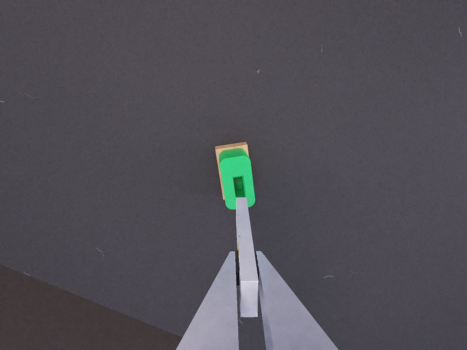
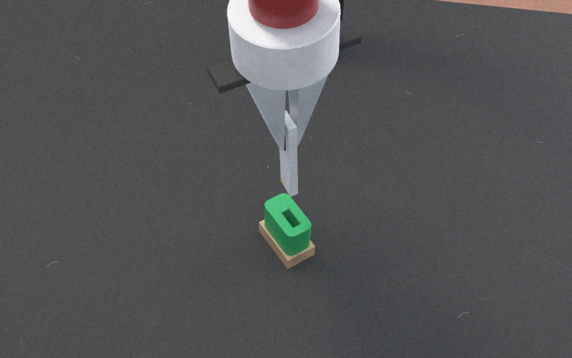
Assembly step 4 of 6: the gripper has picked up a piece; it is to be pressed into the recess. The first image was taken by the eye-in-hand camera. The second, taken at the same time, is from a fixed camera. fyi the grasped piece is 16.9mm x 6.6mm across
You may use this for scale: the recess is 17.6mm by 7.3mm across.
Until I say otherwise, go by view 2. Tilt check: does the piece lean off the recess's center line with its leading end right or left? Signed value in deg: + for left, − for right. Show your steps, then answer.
Leading end at (289, 187)
50 mm back along its center line: (288, 146)
If it were straight, that would be at (291, 144)
The difference has a component of 3.3 px left
At about 1.39 px/mm, that's 3.3 / 1.39 = 2.4 mm
Its tail end leans asin(2.4 / 50) = 3° that way, so its leading end points right
Final answer: -3
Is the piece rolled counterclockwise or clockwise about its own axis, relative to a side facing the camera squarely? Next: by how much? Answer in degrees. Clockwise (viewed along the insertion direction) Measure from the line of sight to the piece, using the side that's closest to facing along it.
Counterclockwise, 24°
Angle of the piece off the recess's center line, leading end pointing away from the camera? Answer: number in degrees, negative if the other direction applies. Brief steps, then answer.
If it were straight, the piece would be seen about 38° from end-on
It's seen about 36° from end-on
Its tail end leans 38 - 36 = 2° toward the camera, so its leading end points away from the camera
Final answer: 2
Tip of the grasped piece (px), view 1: (241, 209)
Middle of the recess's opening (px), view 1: (239, 188)
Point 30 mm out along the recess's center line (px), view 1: (243, 203)
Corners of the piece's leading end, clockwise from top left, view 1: (235, 197), (246, 197), (246, 221), (236, 221)
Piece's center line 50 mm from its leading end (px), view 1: (245, 254)
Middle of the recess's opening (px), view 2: (290, 217)
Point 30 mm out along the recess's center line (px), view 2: (292, 194)
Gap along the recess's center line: 40.2 mm
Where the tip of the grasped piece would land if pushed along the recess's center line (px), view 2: (287, 218)
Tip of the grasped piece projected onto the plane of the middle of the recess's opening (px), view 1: (235, 187)
